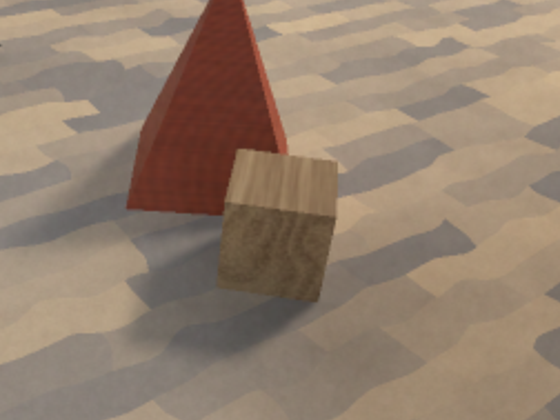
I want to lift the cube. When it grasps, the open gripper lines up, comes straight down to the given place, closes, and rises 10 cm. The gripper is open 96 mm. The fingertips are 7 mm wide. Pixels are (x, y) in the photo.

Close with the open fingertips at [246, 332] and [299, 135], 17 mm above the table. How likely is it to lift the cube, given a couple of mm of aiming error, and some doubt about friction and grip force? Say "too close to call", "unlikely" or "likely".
likely
